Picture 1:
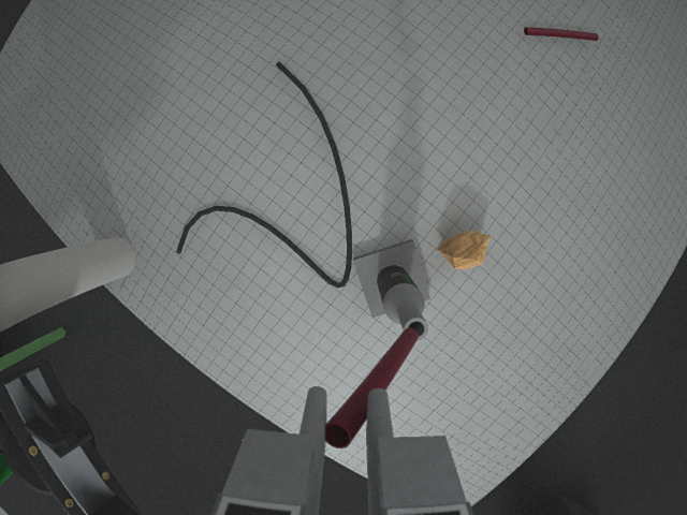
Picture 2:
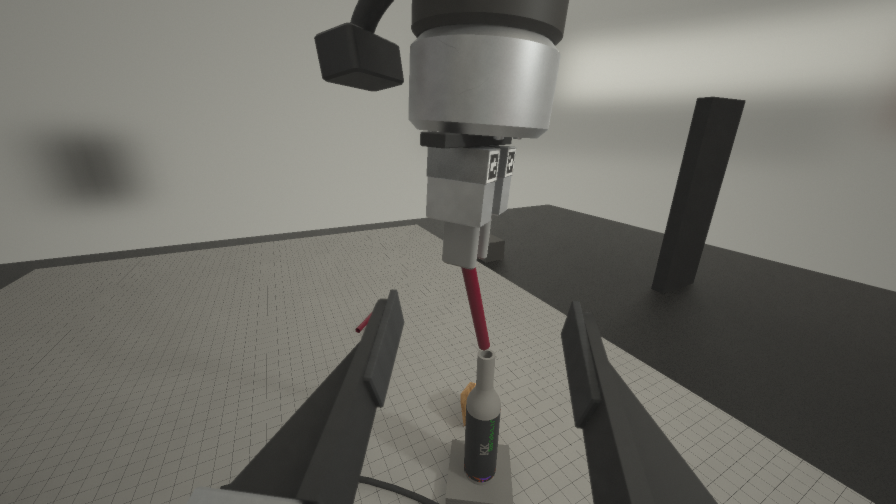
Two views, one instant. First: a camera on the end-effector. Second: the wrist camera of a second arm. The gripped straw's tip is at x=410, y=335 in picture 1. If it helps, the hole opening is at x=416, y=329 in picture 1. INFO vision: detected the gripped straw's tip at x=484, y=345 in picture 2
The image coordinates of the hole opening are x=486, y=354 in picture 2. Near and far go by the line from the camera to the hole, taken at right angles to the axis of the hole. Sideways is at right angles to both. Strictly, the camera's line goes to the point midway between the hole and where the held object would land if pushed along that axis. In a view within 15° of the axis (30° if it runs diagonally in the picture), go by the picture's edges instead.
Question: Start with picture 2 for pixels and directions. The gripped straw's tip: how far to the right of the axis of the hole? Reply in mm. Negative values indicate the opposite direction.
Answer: -2.3

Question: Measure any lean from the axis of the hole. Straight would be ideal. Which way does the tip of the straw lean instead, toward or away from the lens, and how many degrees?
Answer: Away from the lens, 19°

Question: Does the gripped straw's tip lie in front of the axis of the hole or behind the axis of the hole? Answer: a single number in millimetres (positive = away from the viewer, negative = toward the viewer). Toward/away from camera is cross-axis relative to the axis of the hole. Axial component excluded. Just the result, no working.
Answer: -5.0

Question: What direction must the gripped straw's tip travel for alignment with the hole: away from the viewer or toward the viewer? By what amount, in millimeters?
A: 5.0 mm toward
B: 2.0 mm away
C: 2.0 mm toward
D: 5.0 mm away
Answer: D

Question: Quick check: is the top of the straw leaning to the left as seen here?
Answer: Yes.

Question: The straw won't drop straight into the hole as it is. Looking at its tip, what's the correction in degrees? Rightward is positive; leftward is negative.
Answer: -9°
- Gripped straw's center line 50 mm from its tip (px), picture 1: x=385, y=370
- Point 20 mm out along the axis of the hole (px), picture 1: x=422, y=342
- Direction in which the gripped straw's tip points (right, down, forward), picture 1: [0.36, -0.08, 0.93]
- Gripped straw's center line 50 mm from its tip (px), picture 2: x=475, y=301
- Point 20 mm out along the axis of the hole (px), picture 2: x=487, y=333
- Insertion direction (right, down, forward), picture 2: [-0.01, 0.94, 0.33]
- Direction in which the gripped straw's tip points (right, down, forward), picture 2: [0.19, 0.78, 0.59]
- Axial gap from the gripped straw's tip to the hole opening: 11.8 mm
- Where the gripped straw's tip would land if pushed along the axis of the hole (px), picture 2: x=483, y=357
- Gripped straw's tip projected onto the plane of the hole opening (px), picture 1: x=407, y=328

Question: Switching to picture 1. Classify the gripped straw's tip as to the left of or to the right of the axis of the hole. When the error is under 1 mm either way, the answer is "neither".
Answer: Left

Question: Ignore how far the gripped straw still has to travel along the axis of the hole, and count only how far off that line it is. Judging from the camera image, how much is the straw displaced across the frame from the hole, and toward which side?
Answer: 4.6 mm toward the left
